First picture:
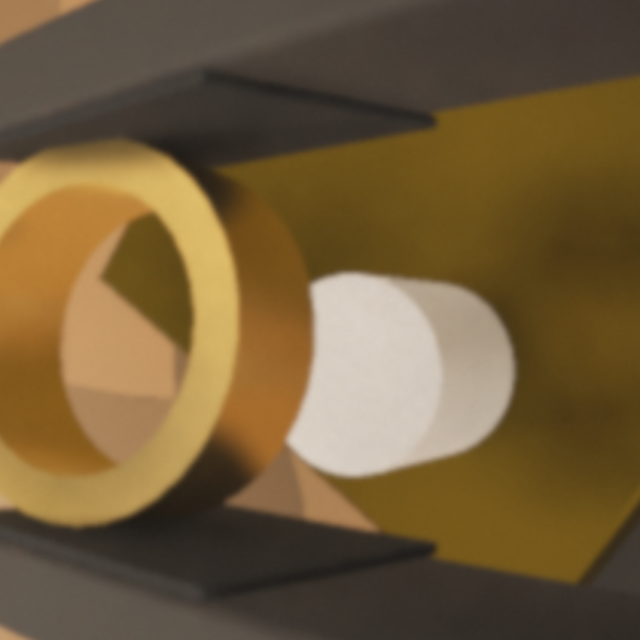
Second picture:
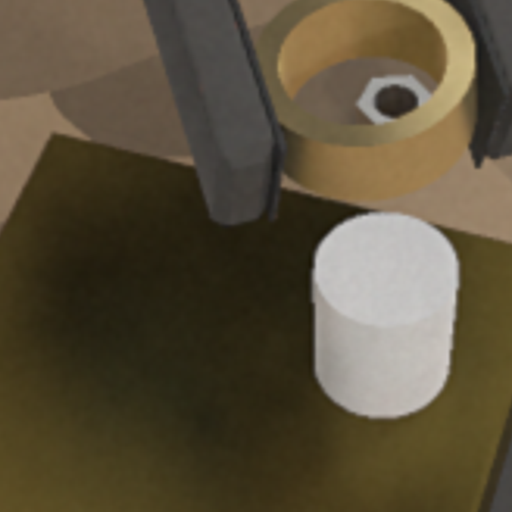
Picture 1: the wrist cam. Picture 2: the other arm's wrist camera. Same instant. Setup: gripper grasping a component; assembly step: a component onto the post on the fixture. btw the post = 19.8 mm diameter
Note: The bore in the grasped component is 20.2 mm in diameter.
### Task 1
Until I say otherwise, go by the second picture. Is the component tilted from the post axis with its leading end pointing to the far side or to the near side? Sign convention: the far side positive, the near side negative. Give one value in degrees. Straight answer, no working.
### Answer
2
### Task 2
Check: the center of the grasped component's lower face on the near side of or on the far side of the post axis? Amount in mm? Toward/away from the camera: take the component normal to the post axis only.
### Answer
1 mm to the near side
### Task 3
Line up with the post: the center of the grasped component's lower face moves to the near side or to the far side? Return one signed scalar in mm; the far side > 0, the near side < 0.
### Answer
1
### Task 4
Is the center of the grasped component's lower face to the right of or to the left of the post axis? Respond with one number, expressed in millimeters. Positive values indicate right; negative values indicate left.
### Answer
-3
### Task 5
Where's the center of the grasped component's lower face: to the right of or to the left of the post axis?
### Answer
Left
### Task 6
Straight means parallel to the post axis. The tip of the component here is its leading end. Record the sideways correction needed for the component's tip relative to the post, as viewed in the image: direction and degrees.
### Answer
Left, 5°
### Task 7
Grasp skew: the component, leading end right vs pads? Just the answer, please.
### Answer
Yes
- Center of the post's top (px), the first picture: (349, 375)
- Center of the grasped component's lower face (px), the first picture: (161, 341)
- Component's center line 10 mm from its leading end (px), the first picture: (74, 329)
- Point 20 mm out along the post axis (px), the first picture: (241, 381)
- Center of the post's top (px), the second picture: (386, 268)
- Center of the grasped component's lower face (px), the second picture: (367, 118)
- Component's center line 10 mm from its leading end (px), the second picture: (363, 61)
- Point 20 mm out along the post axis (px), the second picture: (391, 171)
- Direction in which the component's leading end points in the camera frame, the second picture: [0.08, 0.51, 0.86]
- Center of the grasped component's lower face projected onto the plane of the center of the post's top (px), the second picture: (362, 274)
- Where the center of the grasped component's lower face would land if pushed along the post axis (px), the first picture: (349, 340)
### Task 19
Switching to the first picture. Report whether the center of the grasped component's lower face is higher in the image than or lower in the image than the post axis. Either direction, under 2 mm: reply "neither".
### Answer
Higher
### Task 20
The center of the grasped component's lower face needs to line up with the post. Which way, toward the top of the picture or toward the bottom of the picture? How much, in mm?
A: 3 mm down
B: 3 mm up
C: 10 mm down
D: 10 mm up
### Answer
A
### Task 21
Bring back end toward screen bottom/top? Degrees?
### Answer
Toward screen bottom, 5°
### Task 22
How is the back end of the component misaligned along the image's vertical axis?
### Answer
Tilted up
